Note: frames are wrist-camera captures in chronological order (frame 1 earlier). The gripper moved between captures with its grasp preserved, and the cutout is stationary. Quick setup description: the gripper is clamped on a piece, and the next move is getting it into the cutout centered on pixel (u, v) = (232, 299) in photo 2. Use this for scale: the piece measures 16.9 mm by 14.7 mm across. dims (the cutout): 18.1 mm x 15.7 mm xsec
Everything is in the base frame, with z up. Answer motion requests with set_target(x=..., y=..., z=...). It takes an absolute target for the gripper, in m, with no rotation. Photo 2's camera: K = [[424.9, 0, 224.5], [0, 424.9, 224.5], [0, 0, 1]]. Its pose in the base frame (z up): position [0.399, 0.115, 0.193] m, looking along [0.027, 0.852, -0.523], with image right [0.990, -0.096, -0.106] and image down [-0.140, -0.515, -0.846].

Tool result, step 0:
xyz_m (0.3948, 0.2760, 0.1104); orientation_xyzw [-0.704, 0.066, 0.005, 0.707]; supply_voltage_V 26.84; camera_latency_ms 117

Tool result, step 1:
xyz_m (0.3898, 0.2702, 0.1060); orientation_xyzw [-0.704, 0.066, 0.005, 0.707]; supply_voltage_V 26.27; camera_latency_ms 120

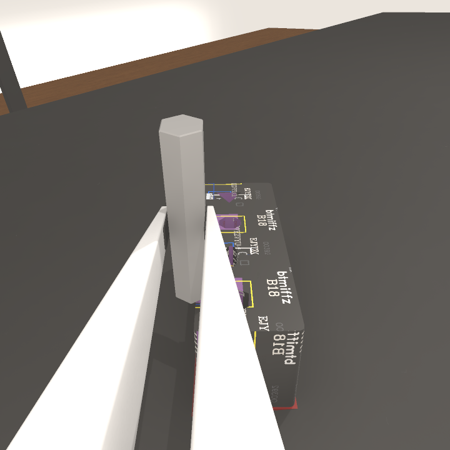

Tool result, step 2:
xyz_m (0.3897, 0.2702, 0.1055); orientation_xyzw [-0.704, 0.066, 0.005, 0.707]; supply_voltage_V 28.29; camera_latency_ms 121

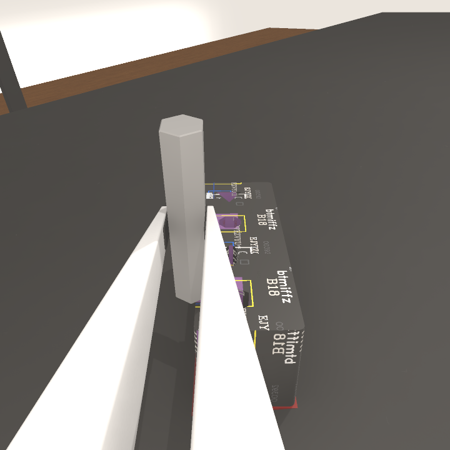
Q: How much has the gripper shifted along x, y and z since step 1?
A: (-0.0001, 0.0000, -0.0005)

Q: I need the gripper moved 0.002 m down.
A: set_target(x=0.3897, y=0.2702, z=0.1035)

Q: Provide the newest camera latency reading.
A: 121 ms

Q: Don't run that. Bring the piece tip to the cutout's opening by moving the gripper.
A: set_target(x=0.4083, y=0.2678, z=0.0986)
